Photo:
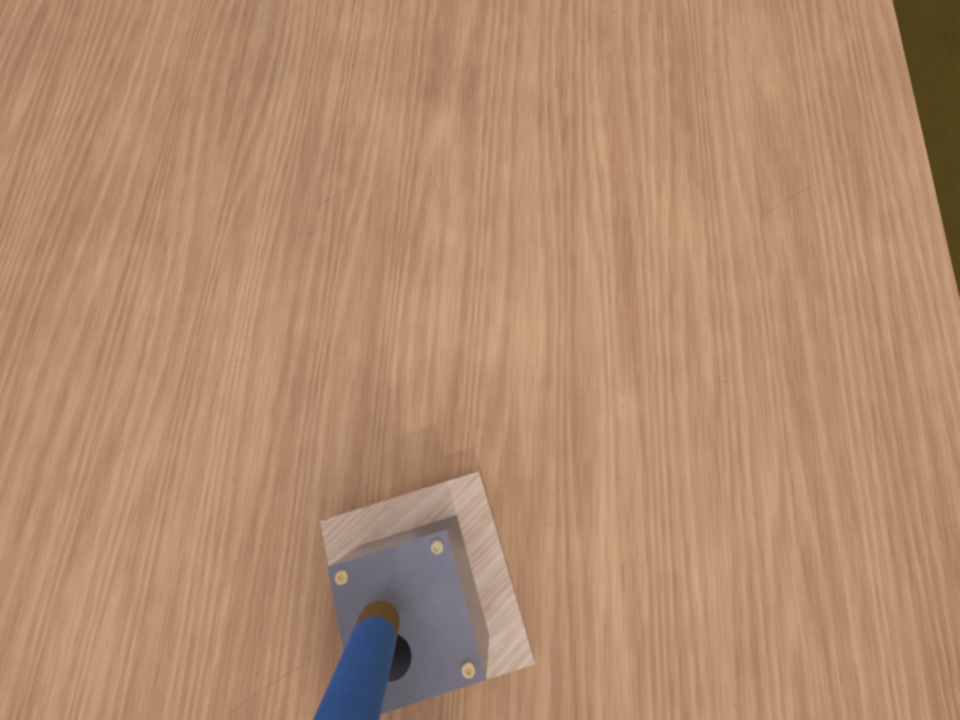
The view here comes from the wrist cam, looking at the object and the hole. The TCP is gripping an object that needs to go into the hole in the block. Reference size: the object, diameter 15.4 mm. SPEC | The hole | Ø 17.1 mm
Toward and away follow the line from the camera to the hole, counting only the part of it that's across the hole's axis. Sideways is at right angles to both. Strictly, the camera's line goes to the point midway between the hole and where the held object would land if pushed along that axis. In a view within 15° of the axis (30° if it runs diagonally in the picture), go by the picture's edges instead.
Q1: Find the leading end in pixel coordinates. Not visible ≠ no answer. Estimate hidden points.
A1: (379, 621)
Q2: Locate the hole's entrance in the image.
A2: (390, 656)
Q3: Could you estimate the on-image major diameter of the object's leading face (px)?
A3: 41 px
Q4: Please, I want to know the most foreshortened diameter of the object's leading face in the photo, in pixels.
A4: 36 px
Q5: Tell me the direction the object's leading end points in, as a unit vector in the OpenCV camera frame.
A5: [-0.10, 0.19, 0.98]
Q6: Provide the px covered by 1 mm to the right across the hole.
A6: 2.6
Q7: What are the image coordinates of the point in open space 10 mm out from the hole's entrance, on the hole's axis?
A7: (383, 670)
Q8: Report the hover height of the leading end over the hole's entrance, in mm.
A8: 15.4 mm
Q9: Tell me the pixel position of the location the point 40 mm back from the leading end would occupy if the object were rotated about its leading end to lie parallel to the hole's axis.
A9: (335, 683)
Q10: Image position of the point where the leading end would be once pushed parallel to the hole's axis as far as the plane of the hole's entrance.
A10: (390, 606)
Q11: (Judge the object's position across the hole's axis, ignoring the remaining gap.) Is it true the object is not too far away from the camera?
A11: Yes
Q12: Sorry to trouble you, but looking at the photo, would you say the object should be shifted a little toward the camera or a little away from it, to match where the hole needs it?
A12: away
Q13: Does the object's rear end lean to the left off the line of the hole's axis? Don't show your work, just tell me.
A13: no
